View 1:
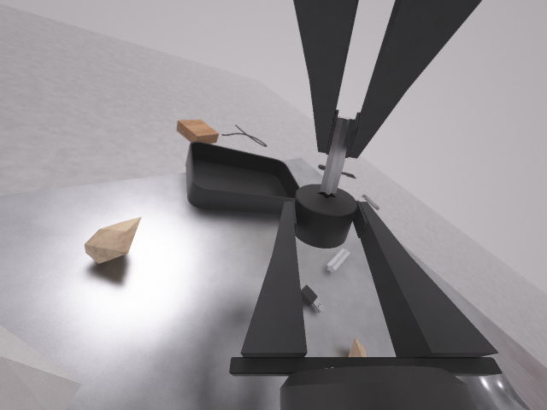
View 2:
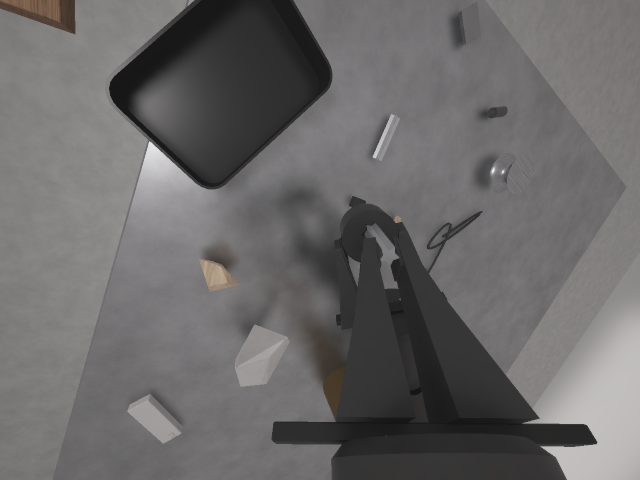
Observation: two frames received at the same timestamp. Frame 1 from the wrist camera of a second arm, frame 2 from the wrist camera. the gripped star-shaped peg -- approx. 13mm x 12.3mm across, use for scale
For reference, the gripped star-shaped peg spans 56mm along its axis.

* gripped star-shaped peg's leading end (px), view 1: (327, 191)
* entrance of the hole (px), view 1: (327, 193)
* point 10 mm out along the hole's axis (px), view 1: (329, 182)
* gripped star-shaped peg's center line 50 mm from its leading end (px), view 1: (343, 127)
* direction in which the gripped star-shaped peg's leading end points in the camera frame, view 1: [-0.08, 0.84, 0.53]
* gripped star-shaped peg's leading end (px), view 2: (371, 230)
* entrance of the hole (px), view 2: (371, 231)
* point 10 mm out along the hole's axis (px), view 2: (373, 235)
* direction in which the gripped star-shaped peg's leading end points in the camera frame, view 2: [0.01, -0.32, 0.95]
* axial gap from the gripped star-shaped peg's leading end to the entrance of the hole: 1.7 mm
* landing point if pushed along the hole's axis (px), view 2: (371, 229)
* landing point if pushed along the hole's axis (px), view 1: (327, 192)
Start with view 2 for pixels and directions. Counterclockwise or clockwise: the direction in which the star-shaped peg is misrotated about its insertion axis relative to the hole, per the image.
counterclockwise
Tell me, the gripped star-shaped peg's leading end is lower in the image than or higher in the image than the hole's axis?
higher
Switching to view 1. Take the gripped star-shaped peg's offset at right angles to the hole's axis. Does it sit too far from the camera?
Yes.
